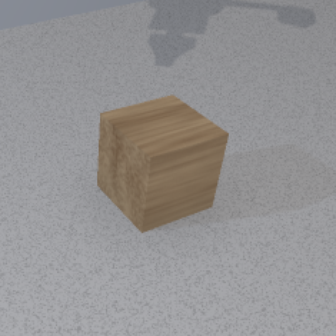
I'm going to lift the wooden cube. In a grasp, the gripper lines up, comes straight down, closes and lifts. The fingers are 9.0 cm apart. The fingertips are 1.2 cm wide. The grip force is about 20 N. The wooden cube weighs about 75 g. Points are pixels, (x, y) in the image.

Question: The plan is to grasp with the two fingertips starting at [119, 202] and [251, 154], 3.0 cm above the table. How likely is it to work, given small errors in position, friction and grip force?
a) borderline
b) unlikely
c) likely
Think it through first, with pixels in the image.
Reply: Way in: clear.
The fingers overlap it by 2.0 cm from their tips.
Width at the pads: 4.9 cm
Once gripped, the pads press on it head-on.
Weight: about 75 g
Center of mass: [157, 161], 2.4 cm horizontally from the middle of where it's gripped
The pads can hold that.
Answer: c
